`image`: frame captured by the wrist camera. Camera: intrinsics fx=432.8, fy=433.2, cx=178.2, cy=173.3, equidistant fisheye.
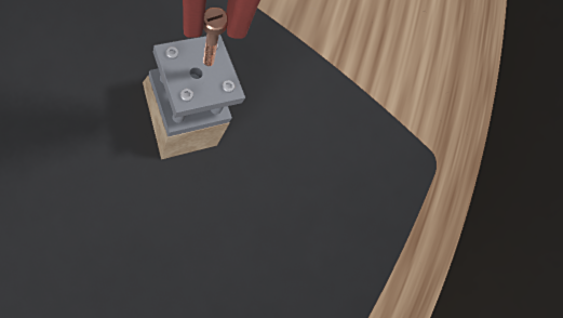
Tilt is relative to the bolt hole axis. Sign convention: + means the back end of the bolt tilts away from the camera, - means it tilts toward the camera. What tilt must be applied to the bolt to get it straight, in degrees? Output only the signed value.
+10
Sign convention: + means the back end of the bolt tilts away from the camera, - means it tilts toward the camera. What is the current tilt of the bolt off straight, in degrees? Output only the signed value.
-10
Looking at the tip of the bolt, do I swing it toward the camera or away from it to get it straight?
Toward
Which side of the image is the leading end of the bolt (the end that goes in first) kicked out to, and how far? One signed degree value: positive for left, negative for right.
-5°
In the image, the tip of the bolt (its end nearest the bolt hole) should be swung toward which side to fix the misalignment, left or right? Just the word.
left
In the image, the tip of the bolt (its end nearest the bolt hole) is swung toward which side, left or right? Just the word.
right
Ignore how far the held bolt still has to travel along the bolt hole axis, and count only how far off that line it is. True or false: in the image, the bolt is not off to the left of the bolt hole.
True
